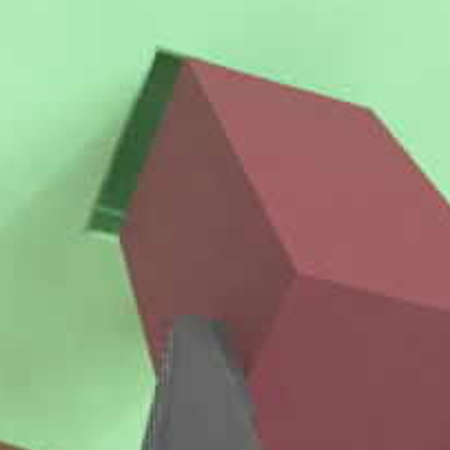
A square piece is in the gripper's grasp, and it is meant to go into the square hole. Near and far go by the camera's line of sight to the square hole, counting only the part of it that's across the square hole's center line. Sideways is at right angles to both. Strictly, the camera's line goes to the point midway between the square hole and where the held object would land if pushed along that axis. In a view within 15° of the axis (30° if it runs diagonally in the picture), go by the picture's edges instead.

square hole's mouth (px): [212, 171]
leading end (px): [241, 173]
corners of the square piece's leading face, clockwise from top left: [185, 55], [371, 108], [290, 278], [117, 234]
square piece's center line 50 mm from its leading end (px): [311, 313]
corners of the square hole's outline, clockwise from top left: [157, 51], [343, 109], [261, 279], [88, 230]
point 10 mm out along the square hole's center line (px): [222, 194]
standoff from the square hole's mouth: 1.6 mm
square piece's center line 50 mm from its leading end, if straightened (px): [305, 311]
